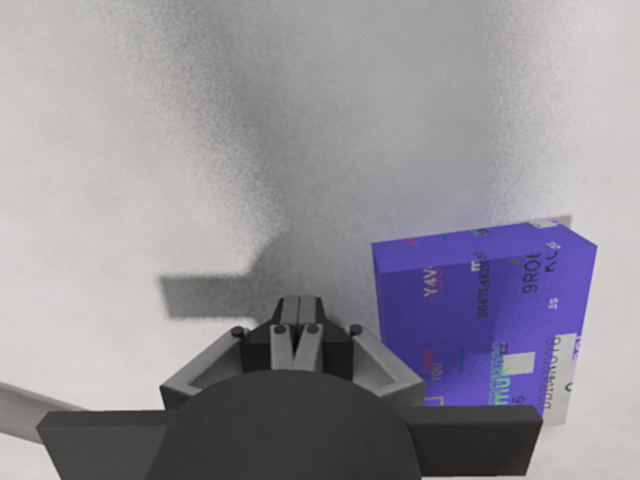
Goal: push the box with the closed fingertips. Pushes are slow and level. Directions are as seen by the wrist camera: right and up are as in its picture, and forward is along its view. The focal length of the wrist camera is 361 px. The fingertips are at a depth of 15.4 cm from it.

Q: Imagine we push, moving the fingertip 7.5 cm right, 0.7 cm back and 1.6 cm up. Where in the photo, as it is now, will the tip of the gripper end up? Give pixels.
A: (485, 278)

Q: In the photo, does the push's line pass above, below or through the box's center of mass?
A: Above it

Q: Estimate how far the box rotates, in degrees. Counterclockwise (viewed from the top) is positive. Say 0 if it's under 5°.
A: -39
